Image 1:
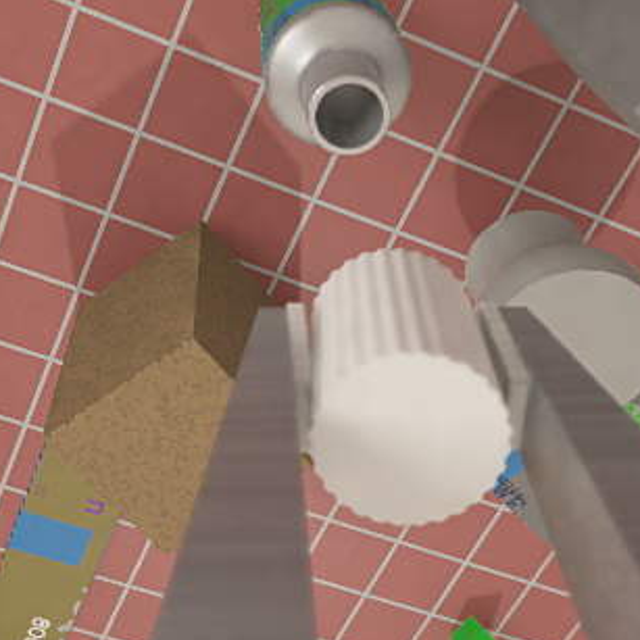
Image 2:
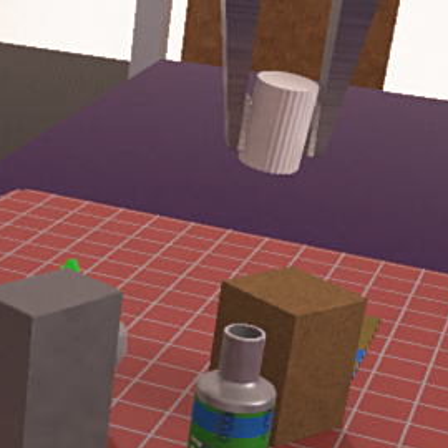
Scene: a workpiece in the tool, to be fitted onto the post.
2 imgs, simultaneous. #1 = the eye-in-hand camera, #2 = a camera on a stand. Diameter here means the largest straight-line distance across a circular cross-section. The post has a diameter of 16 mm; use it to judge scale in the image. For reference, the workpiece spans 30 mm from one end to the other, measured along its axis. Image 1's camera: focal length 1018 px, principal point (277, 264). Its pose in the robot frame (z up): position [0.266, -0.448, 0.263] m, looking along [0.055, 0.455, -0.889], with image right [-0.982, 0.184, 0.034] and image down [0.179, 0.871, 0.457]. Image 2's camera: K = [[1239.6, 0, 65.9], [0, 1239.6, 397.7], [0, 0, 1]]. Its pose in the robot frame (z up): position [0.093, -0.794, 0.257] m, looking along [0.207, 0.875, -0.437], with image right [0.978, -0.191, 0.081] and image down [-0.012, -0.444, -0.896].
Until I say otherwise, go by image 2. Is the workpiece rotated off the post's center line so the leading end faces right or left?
left
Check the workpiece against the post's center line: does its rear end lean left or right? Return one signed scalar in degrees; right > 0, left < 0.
4.9
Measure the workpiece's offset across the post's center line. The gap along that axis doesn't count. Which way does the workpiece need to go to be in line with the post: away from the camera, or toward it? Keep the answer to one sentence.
It needs to go toward the camera.
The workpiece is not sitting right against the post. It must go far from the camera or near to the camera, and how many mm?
Near to the camera, by 7.6 mm.
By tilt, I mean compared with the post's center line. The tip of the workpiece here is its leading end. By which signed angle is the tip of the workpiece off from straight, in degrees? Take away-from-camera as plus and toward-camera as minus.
+4.2°
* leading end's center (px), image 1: (391, 323)
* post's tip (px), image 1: (349, 116)
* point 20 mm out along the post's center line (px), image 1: (360, 154)
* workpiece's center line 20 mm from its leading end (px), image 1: (402, 395)
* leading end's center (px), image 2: (268, 162)
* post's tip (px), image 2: (245, 331)
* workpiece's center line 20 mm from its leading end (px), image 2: (281, 109)
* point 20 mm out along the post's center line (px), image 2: (252, 282)
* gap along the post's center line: 63.9 mm
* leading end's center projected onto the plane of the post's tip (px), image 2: (242, 324)
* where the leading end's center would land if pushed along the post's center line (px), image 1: (346, 154)
